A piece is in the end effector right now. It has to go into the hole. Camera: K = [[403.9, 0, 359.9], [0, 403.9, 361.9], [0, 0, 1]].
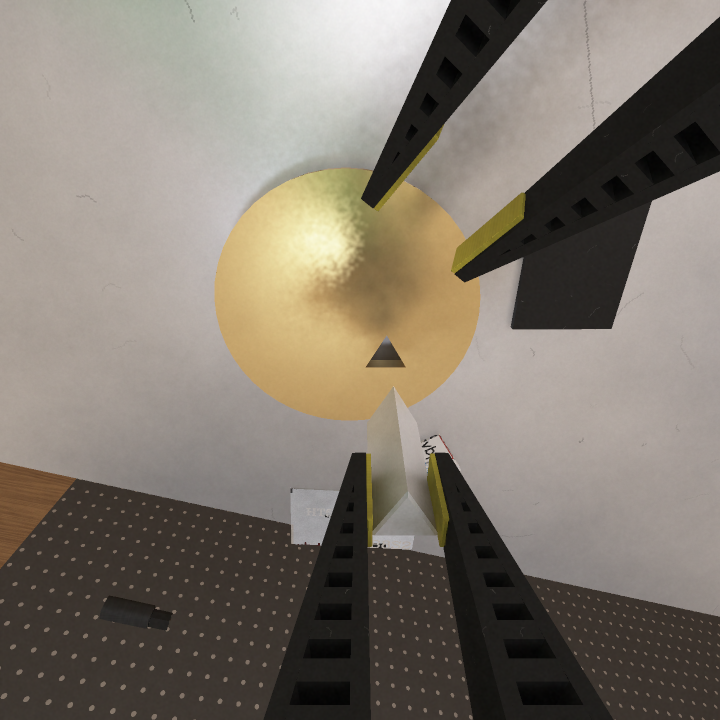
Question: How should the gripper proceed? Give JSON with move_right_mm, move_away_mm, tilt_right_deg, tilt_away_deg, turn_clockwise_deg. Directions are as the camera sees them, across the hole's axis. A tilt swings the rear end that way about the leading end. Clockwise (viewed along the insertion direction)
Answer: {"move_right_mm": 0.0, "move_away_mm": 0.0, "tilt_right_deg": 0, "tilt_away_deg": 0, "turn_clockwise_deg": 0}
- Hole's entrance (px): (386, 357)
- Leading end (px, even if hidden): (392, 409)
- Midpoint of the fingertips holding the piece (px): (399, 466)
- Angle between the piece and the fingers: 1.9°
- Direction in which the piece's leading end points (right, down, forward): [0.00, -0.48, 0.88]
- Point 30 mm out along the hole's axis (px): (390, 391)
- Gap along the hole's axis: 43.3 mm
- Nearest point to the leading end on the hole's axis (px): (392, 409)
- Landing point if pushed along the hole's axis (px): (386, 357)
